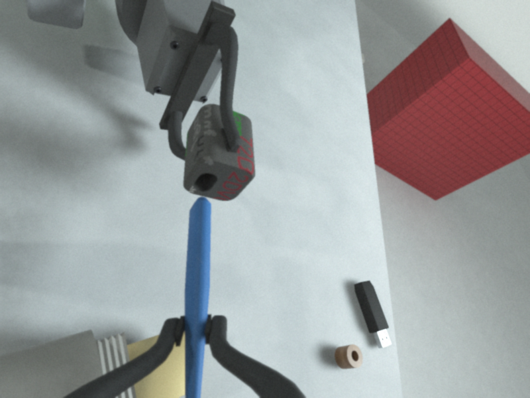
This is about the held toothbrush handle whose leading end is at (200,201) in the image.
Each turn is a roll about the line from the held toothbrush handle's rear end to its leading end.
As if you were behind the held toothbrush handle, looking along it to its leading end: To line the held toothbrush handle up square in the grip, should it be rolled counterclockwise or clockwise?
counterclockwise
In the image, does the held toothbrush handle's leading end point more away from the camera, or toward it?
away
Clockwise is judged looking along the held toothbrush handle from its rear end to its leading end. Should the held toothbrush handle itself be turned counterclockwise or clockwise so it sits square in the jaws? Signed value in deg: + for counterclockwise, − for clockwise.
28
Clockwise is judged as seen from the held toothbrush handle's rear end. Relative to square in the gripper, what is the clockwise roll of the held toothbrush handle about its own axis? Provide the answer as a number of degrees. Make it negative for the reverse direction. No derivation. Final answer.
28
